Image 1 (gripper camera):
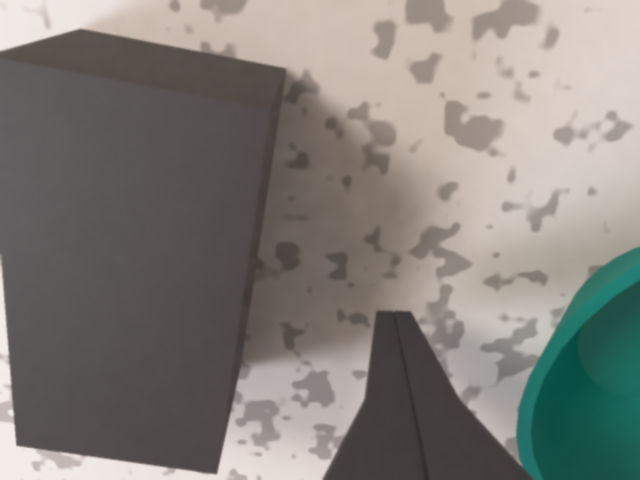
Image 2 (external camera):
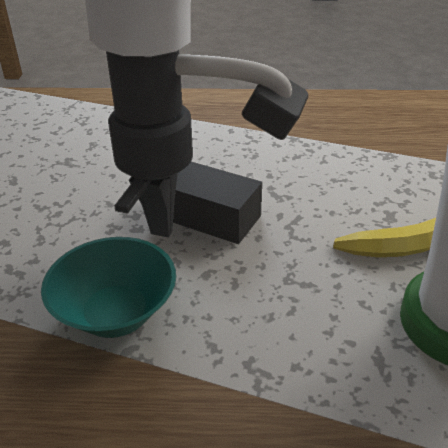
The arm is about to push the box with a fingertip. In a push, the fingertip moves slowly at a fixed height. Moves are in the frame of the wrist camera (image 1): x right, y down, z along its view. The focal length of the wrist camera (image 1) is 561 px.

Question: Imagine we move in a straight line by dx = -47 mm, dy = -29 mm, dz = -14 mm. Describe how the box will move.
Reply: It slides, and turns counterclockwise by about 15° (seen from above).
